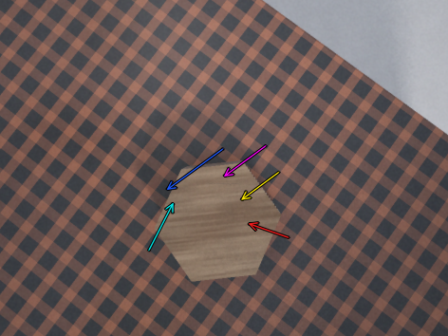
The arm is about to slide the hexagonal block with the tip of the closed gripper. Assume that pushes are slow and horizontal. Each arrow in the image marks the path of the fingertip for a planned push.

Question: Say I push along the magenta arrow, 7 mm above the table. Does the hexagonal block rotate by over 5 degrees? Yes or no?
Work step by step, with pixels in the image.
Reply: The push goes from (265, 145) to (224, 175).
In the image, it goes mostly left.
The center of mass is at (218, 216).
The push's line passes above the center of mass.
Pushing left, above the center of mass, turns it counterclockwise.
Answer: Yes
